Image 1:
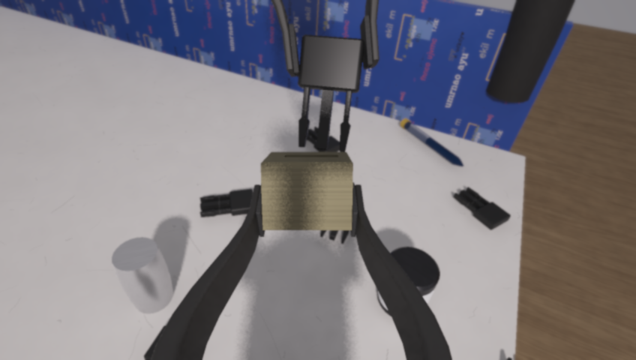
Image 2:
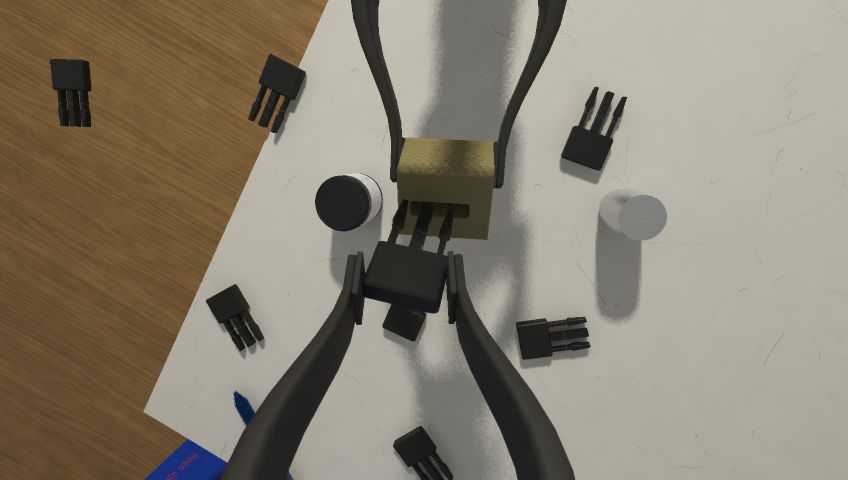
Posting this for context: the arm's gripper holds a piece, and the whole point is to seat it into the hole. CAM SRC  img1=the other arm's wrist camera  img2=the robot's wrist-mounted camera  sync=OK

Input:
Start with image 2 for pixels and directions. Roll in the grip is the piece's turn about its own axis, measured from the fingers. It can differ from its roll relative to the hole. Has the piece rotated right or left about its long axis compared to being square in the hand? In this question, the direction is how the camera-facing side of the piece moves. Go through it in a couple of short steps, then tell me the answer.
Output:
Across its tip, its midline runs from [402, 204] to [452, 215]
Square in the fingers, that would run from [402, 206] to [453, 213]
So it's rolled about 7° right
Answer: right
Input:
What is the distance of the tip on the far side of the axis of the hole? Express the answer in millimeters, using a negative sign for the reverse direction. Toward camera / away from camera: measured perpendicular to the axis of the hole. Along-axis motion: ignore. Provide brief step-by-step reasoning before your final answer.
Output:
Image 2: tip at [427, 210], hole at [439, 209]
Image 1: tip at [322, 149], hole at [311, 155]
Let g be the gap along the axis, d the offset away from image 2's camera, and s the offset to the right in image 2
s ≈ -5.3 mm
In image 2 it looks 0.8 mm out along the axis: 0.57 g + 0.82 d + 0.02 s = 0.8
In image 1 it looks 3.3 mm out along the axis: 0.99 g + 0.15 d + 0.02 s = 3.3
Solving: g = 3.7 mm, d = -1.4 mm
Answer: -1.4
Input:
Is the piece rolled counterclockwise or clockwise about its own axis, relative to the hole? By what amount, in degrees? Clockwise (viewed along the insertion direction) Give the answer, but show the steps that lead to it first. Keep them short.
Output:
Across its tip, its midline runs from [402, 204] to [452, 215]
Matched to the hole, that would run from [402, 207] to [453, 213]
So it's rolled about 7° clockwise
Answer: clockwise, 7°
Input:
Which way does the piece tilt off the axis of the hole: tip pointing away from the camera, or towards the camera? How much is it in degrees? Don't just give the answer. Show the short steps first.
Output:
Tip at [427, 210]
50 mm back along its center line: [400, 295]
If it were straight, that would be at [414, 290]
The difference has a component of 7.6 px away from the camera
At about 1.97 px/mm, that's 7.6 / 1.97 = 3.9 mm
Its back end leans asin(3.9 / 50) = 4° that way, so its tip points towards the camera
Answer: towards, 4°
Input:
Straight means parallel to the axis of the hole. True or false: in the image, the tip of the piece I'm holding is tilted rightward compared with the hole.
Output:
True
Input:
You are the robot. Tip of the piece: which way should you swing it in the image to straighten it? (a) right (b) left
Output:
b
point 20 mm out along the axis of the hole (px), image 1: [311, 115]
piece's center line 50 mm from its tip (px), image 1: [333, 43]
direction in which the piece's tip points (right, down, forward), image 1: [-0.10, 0.98, 0.15]
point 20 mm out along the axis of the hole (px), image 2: [436, 237]
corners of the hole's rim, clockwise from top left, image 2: [409, 200], [470, 204], [469, 218], [409, 215]
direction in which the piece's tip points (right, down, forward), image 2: [0.20, -0.66, 0.72]
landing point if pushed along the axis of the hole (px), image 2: [428, 205]
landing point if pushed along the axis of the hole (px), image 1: [322, 156]
